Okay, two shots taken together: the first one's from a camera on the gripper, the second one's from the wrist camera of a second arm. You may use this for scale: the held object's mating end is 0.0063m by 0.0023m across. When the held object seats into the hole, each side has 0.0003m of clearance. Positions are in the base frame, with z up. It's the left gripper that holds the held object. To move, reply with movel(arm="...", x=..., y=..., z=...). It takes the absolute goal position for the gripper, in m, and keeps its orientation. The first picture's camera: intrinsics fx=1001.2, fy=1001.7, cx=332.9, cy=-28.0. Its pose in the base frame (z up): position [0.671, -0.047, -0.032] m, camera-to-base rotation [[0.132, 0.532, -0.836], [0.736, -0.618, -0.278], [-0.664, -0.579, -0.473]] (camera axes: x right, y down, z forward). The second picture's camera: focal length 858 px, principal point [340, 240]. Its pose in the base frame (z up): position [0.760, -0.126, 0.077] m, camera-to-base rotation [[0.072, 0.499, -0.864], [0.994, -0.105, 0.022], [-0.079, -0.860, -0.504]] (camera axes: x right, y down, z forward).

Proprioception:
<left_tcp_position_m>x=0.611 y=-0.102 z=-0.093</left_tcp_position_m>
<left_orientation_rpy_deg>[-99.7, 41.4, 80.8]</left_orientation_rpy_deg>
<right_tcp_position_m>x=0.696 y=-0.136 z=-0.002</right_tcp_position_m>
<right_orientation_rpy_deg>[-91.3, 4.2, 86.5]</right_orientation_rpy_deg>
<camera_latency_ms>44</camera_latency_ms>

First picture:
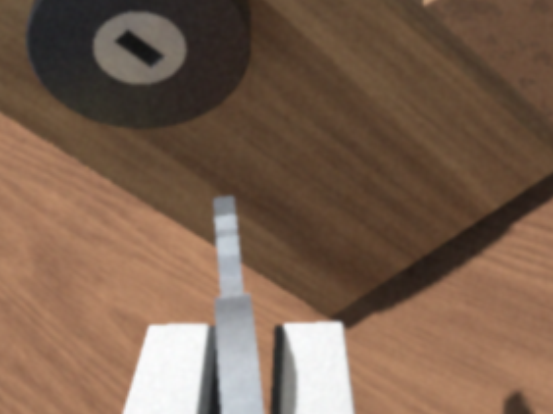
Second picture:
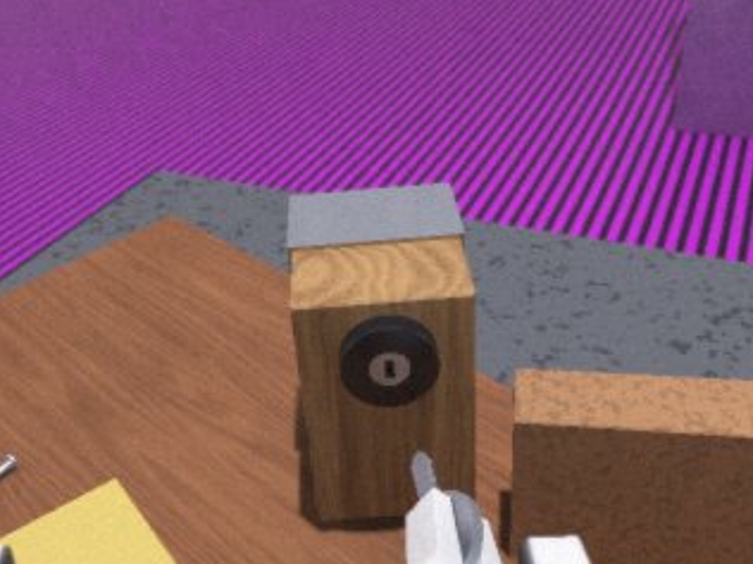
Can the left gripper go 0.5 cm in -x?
movel(arm="left", x=0.606, y=-0.102, z=-0.093)
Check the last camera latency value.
44 ms
